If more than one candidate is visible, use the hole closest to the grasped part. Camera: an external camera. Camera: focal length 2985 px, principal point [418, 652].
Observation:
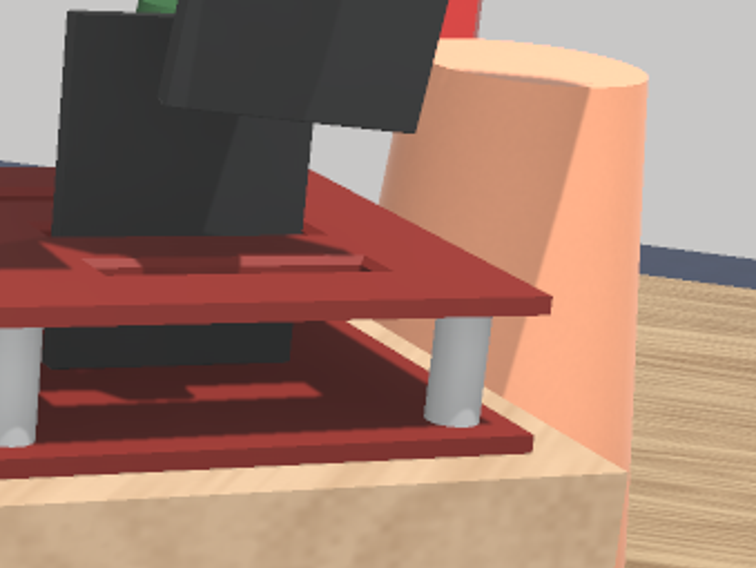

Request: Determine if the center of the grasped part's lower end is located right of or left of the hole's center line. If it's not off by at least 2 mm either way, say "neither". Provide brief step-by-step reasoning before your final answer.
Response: Lower end at [288, 117], hole at [239, 265]
Gap along the axis ≈ 13.0 mm
Pushed straight in, it lands at [274, 264]
Its miss has a component of 34.1 px right
Scale that way ≈ 11.44 px/mm
Offset = 34.1 / 11.44 = 3.0 mm
Answer: right

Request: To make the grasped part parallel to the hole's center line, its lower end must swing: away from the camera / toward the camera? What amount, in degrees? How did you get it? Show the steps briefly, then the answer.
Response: If it were straight, the grasped part would be seen about 79° from end-on
It's seen about 75° from end-on
Its back end leans 79 - 75 = 4° toward the camera, so its lower end points away from the camera
Answer: toward, 4°

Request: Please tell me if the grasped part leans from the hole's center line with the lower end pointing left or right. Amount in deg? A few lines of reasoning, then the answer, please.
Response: Lower end at [288, 117]
10 mm back along its center line: [314, 5]
If it were straight, that would be at [299, 1]
The difference has a component of 14.8 px right
At about 11.78 px/mm, that's 14.8 / 11.78 = 1.3 mm
Its back end leans asin(1.3 / 10) = 7° that way, so its lower end points left
Answer: left, 7°

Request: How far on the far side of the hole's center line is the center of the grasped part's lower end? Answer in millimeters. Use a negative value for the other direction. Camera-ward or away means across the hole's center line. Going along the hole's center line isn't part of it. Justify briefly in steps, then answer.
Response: Lower end at [288, 117], hole at [239, 265]
Gap along the axis ≈ 13.0 mm
Pushed straight in, it lands at [274, 264]
Its miss has a component of 4.3 px away from the camera
Scale that way ≈ 2.69 px/mm
Offset = 4.3 / 2.69 = 1.6 mm
Answer: 1.6

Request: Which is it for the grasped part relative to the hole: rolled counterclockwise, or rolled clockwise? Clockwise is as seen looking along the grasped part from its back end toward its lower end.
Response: clockwise

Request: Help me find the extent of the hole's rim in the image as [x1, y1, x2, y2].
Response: [90, 257, 383, 273]

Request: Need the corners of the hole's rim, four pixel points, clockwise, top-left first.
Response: [90, 260], [361, 257], [383, 269], [110, 273]

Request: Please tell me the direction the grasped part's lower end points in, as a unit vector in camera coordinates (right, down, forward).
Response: [-0.24, 0.88, 0.41]

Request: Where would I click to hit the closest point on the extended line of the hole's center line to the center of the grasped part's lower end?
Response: [253, 117]
